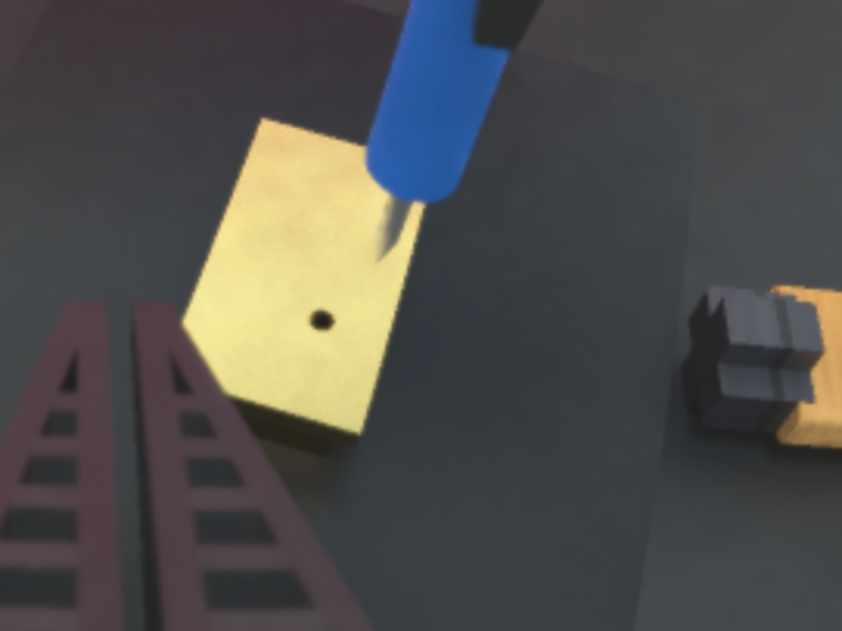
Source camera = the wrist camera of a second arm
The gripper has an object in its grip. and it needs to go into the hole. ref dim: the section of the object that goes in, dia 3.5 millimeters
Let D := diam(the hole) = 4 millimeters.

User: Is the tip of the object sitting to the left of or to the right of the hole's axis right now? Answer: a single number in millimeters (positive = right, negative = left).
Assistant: 5.4
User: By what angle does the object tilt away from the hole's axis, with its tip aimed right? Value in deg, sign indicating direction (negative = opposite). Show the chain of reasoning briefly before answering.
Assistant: Tip at [377, 260]
30 mm back along its center line: [432, 109]
If it were straight, that would be at [421, 107]
The difference has a component of 11.2 px right
At about 8.38 px/mm, that's 11.2 / 8.38 = 1.3 mm
Its top leans asin(1.3 / 30) = 2° that way, so its tip points left
Answer: -2
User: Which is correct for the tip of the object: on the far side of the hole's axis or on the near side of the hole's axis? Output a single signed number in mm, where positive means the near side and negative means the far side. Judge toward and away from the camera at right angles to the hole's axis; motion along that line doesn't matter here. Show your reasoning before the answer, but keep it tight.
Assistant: Tip at [377, 260], hole at [321, 320]
Gap along the axis ≈ 22.8 mm
Pushed straight in, it lands at [349, 354]
Its miss has a component of 25.0 px to the near side
Scale that way ≈ 5.53 px/mm
Offset = 25.0 / 5.53 = 4.5 mm
Answer: 4.5
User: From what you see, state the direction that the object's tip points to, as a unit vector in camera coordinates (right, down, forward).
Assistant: [-0.06, 0.63, 0.77]
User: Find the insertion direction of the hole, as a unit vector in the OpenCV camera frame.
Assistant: [-0.02, 0.64, 0.77]
